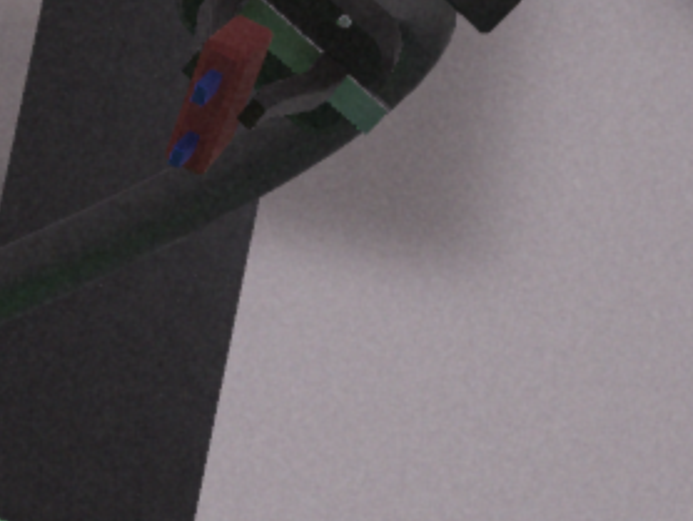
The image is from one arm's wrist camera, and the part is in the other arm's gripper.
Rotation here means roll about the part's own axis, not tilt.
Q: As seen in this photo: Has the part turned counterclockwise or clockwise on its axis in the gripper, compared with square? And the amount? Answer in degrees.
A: counterclockwise, 16.7 deg
